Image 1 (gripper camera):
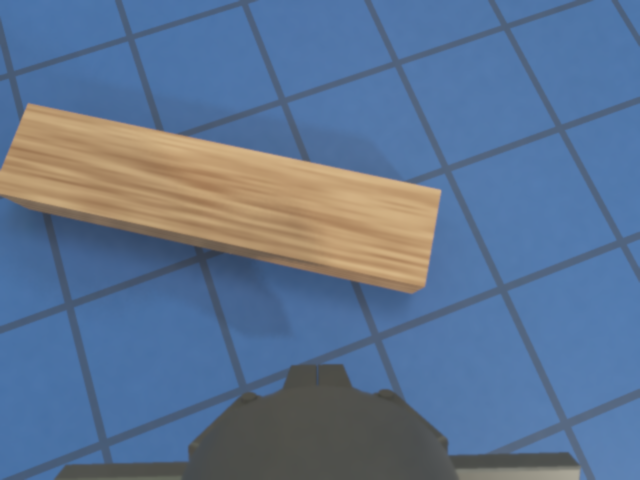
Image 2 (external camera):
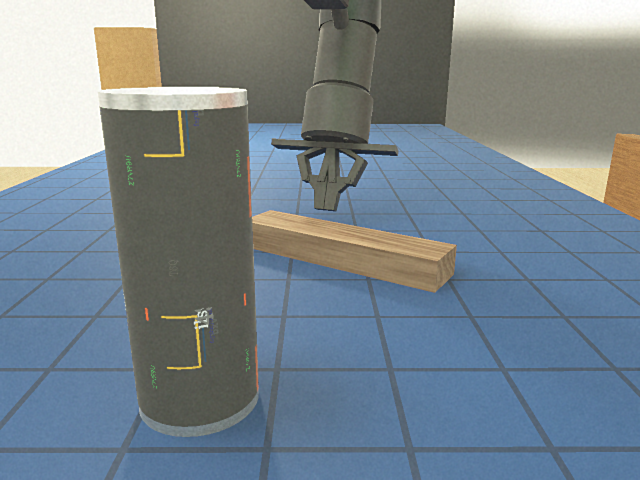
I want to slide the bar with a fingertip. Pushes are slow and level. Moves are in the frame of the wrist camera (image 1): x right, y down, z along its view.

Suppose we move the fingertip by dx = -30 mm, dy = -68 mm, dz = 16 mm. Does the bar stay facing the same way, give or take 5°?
No

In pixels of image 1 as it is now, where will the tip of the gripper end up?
(240, 191)

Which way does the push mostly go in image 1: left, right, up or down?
up

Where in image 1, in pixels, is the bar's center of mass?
(223, 200)

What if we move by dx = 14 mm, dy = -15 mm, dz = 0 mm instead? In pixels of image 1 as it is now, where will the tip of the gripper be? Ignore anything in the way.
(356, 337)

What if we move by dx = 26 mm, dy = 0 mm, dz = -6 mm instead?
(392, 383)
